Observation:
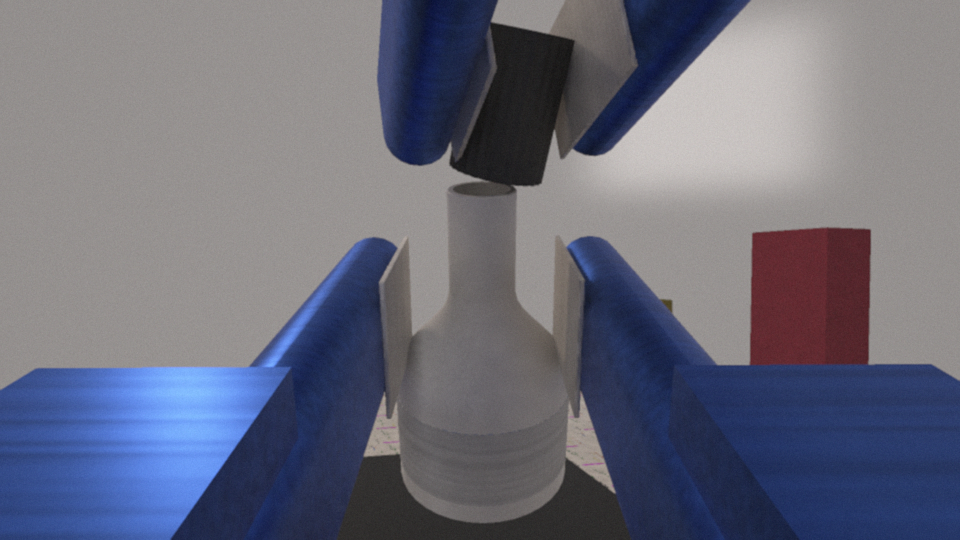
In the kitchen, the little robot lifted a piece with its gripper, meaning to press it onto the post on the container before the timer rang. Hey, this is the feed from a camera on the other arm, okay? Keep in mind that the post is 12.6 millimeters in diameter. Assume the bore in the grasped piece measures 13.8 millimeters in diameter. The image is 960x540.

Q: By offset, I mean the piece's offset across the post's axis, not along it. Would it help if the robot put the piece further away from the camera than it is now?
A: No
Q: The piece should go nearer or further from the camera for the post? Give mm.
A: Nearer, 3.1 mm.
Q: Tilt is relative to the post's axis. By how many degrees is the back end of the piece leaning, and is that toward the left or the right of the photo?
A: 11°, toward the right.
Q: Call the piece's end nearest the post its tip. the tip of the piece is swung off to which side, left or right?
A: left
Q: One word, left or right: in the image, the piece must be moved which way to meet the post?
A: left
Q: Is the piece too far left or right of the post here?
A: right
